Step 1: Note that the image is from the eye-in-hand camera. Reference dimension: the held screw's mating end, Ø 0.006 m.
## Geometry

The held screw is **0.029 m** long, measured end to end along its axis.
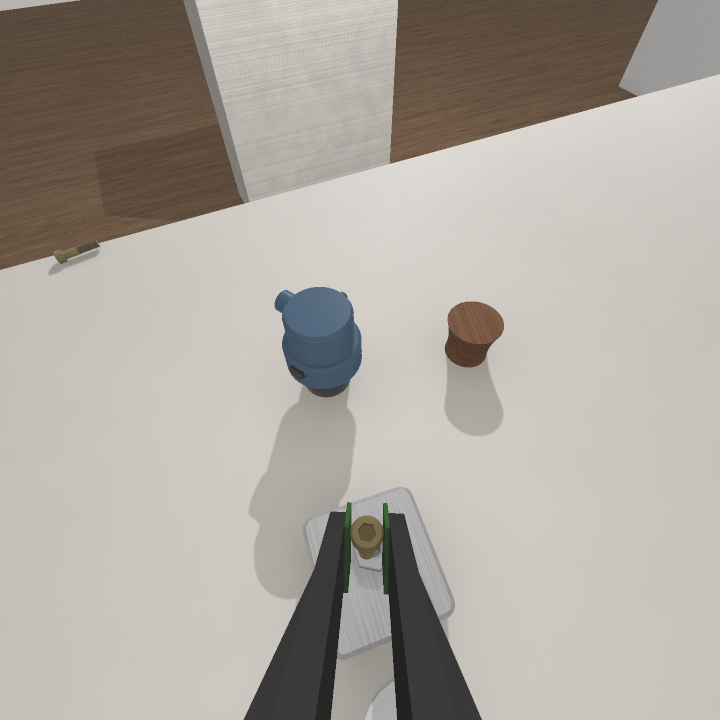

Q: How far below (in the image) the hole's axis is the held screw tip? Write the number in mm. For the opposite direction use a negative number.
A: +5.1
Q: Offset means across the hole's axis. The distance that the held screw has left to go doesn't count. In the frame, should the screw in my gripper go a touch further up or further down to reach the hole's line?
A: up
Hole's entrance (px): [372, 548]
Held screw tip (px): [366, 550]
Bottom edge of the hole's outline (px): [373, 557]
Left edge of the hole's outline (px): [365, 548]
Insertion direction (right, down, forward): [0.01, 0.57, 0.82]
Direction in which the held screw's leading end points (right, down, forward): [0.01, 0.57, 0.82]
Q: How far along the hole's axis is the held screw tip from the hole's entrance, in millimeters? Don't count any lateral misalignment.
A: Can't tell exactly when looking along the axis: roughly 20 to 39 mm. A side view would settle it.
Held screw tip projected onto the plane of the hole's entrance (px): [366, 562]
